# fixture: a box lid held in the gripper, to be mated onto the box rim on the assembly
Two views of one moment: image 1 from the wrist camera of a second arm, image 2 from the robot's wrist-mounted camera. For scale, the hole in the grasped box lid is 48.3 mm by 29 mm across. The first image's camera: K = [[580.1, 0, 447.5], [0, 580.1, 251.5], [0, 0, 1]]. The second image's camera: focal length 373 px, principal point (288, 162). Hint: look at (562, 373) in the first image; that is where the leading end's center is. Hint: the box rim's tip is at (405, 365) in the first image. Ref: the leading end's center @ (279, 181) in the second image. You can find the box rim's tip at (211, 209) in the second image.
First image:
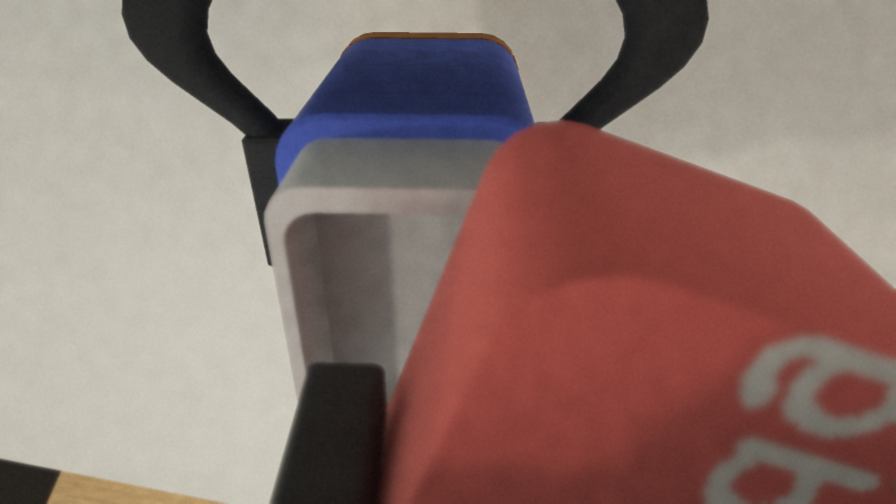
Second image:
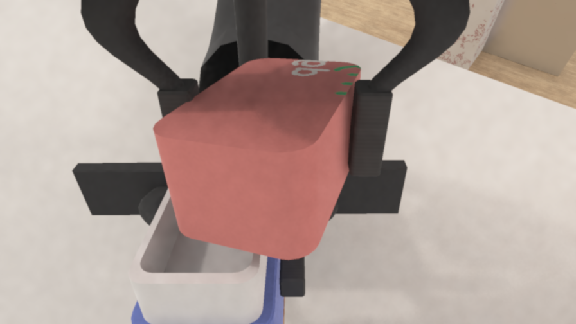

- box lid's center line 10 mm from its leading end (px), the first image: (575, 445)
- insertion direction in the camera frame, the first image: [0.02, -0.53, 0.85]
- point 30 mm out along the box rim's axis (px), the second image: (193, 103)
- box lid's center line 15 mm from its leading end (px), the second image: (275, 129)
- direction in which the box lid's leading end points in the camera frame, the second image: [0.05, 0.86, 0.51]
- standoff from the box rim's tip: 0.0058 m
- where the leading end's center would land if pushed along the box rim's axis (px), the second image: (279, 198)
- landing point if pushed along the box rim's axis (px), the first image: (555, 338)
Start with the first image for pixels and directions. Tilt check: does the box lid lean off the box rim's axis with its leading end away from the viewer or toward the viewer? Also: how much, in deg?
1° away
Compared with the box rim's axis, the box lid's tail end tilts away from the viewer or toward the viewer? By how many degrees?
1° toward
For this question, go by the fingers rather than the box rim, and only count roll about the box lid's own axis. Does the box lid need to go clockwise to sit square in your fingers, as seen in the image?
No
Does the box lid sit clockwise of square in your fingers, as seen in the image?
Yes
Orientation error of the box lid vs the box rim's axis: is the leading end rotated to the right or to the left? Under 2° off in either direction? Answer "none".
none
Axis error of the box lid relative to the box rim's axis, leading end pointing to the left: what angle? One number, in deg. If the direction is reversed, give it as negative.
-1
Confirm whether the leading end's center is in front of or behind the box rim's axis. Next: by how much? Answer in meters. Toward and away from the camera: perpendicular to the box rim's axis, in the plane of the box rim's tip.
0.0035 m in front
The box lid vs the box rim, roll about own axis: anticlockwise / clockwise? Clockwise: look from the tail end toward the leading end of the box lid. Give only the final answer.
clockwise
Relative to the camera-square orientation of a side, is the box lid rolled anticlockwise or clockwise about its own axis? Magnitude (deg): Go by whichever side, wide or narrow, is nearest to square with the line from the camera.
32° clockwise
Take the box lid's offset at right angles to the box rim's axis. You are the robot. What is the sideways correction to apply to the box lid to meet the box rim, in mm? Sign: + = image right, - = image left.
-18.1 mm
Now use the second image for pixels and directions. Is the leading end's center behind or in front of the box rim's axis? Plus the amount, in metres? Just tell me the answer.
0.0014 m behind
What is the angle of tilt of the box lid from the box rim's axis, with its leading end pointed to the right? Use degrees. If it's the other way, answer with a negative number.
1
